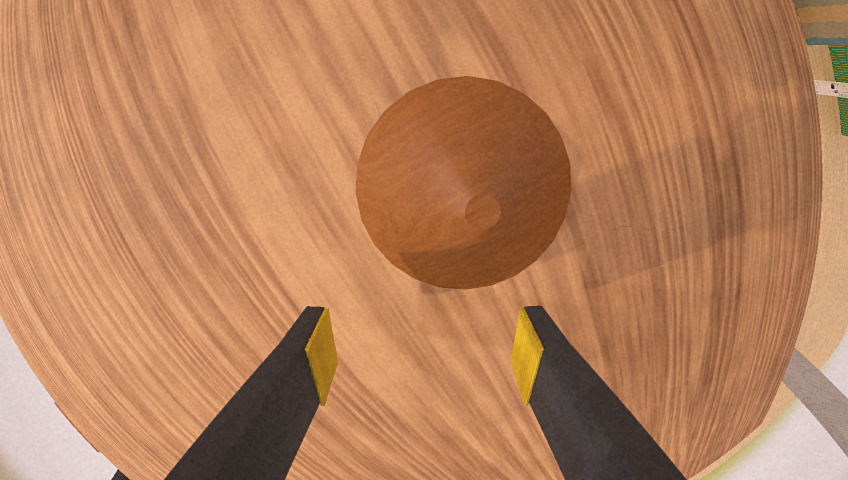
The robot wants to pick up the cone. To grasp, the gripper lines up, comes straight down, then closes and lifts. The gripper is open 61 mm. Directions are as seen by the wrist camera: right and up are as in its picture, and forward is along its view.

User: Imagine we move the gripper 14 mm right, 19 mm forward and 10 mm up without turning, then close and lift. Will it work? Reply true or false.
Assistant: false

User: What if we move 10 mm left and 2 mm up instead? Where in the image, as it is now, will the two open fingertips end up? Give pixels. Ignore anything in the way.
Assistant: [306, 328] and [487, 330]

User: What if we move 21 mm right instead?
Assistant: [394, 338] and [569, 331]

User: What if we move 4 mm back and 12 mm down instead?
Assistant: [333, 372] and [515, 371]

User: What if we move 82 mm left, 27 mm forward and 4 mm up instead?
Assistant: [195, 296] and [303, 305]
